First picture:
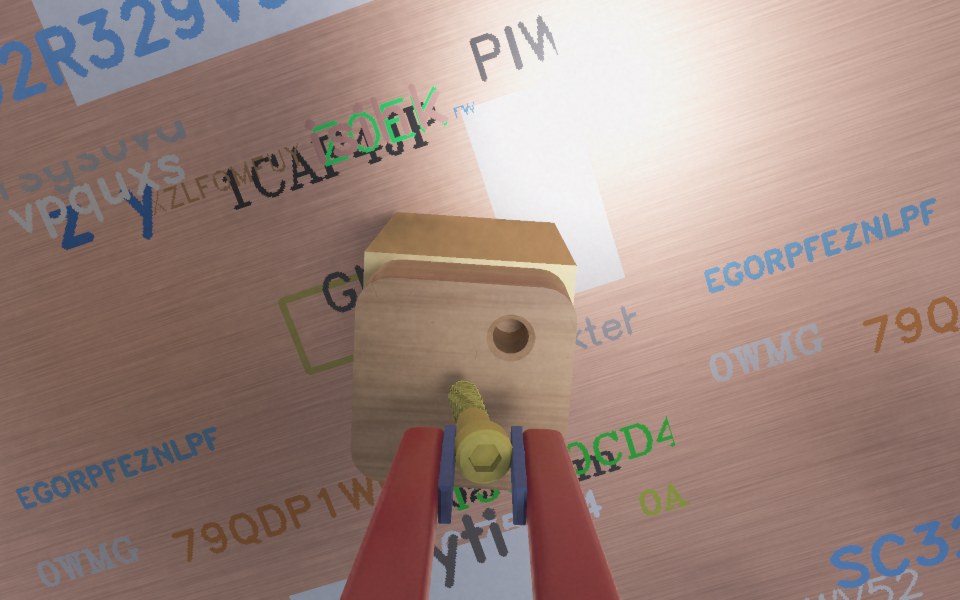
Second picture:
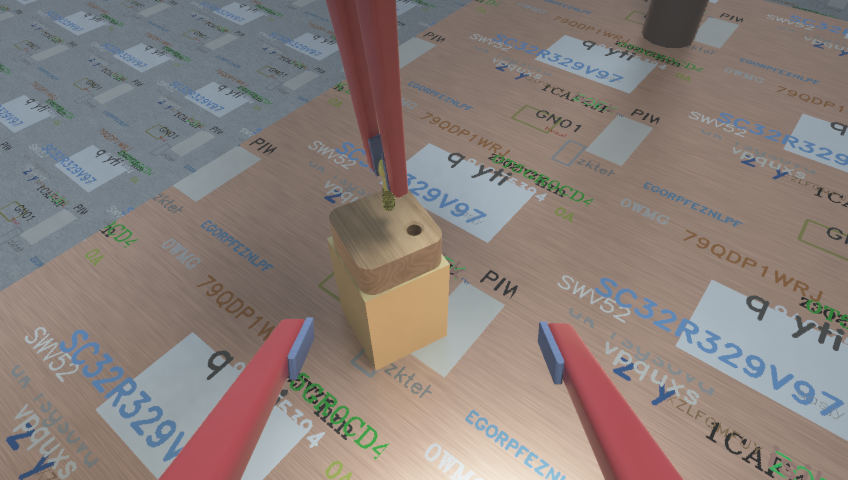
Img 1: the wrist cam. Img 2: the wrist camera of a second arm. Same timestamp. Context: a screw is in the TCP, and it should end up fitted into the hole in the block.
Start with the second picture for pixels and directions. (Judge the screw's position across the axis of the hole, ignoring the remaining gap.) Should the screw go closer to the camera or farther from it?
Closer

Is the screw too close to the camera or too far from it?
Too far

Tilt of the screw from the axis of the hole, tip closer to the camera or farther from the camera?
farther

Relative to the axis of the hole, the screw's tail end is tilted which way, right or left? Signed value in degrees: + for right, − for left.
4

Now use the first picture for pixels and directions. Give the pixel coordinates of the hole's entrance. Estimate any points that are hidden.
(510, 338)

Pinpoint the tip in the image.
(463, 394)

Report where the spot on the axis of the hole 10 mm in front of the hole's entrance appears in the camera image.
(512, 352)

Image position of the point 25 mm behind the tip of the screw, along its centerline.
(481, 447)

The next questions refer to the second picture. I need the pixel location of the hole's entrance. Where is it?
(414, 228)

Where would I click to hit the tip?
(388, 206)

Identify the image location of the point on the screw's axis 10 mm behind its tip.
(388, 192)

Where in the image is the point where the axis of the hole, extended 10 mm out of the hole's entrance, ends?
(413, 213)

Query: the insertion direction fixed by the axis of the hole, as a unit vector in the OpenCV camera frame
[0.01, 0.67, 0.74]

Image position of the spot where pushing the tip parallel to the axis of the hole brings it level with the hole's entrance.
(389, 223)

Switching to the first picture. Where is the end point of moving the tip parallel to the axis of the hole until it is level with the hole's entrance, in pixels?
(465, 375)

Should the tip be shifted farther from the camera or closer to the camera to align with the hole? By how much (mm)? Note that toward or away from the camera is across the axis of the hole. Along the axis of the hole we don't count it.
closer, 7.9 mm
